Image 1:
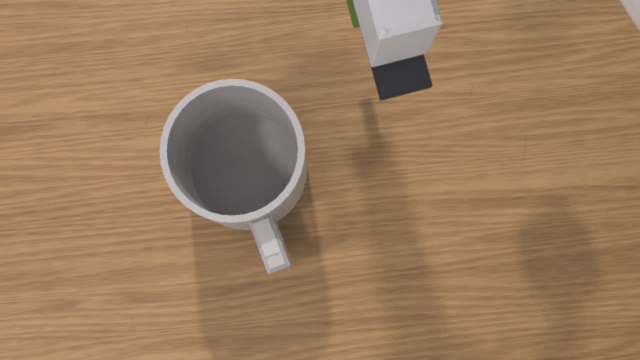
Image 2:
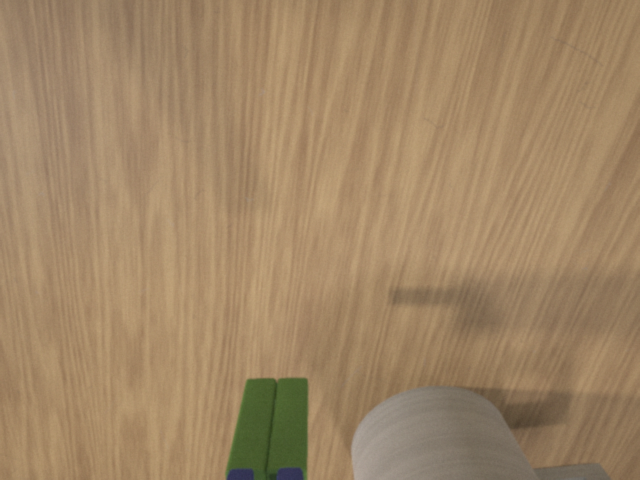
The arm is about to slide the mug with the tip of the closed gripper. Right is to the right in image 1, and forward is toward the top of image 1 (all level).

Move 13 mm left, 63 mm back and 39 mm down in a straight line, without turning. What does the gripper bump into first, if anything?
Nothing
